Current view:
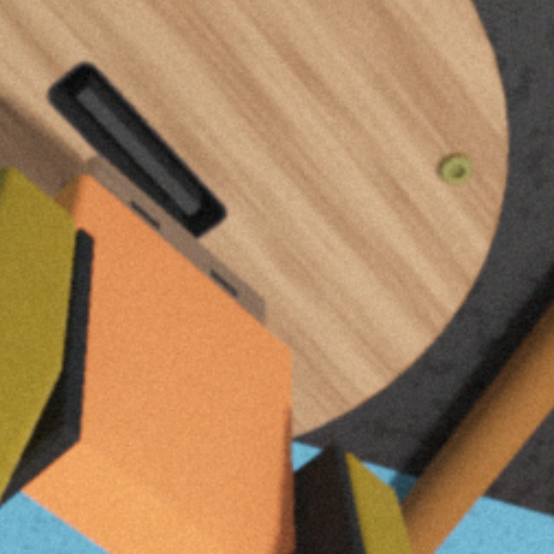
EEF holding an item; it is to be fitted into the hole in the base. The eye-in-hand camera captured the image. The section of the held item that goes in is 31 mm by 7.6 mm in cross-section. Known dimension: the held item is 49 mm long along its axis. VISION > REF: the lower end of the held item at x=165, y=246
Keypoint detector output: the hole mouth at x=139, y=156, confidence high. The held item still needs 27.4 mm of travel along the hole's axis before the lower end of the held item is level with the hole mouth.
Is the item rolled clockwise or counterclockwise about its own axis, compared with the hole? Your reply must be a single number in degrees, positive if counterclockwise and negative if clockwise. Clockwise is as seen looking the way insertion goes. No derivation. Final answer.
+5
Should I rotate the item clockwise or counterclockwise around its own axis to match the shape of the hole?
Clockwise
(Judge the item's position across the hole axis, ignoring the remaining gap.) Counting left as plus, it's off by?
-4 mm
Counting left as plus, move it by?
4 mm
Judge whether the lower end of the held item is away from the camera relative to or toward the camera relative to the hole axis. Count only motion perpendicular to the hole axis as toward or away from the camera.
Toward
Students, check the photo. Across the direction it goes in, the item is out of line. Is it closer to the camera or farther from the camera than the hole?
Closer
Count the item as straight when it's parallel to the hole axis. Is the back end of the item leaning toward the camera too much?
No
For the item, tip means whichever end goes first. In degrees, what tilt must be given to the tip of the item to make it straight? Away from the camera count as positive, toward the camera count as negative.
+3°
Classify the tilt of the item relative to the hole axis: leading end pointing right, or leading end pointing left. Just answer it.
Right
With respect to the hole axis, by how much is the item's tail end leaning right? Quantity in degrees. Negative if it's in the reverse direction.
-2
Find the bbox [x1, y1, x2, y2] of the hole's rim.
[45, 60, 229, 243]
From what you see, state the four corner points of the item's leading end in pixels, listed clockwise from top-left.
x=55, y=187, x=96, y=150, x=270, y=303, x=228, y=334
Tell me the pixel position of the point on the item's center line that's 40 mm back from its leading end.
x=141, y=464
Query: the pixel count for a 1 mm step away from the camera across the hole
6.3
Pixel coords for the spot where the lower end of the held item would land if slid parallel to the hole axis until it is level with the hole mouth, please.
x=170, y=147
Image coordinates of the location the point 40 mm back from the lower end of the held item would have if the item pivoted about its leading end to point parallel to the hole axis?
x=156, y=450
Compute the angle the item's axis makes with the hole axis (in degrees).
4°
